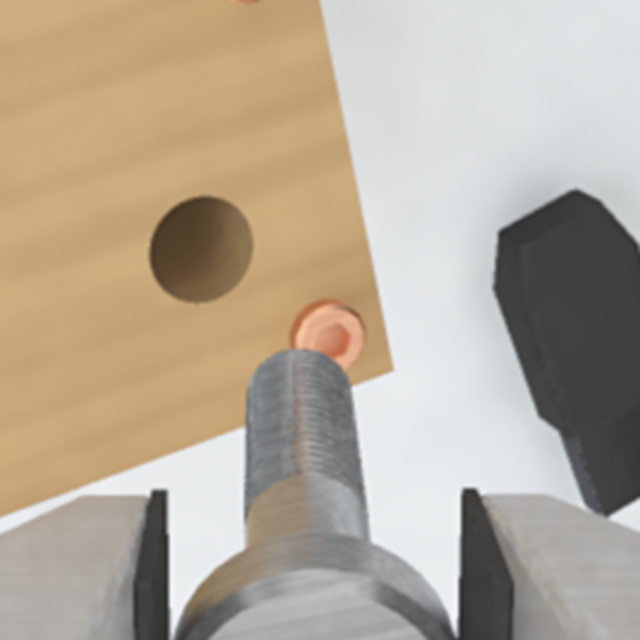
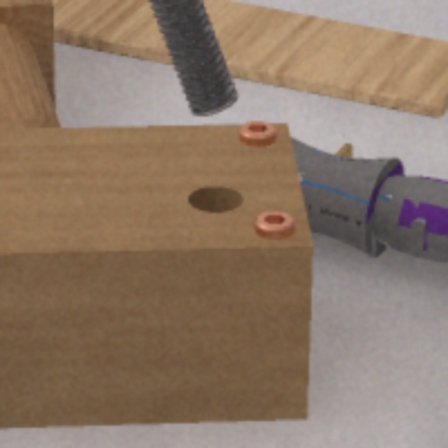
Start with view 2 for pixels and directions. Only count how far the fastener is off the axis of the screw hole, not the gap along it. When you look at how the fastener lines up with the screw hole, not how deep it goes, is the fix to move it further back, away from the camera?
Yes

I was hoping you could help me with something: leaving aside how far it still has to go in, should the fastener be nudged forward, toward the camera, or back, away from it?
back

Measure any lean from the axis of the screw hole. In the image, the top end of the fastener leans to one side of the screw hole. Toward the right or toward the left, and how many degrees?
Toward the left, 20°

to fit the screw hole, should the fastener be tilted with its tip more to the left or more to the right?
left

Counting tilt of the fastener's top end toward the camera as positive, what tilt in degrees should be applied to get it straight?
5°

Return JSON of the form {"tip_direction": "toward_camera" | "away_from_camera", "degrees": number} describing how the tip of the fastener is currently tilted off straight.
{"tip_direction": "toward_camera", "degrees": 5}

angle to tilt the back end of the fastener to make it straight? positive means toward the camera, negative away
+5°
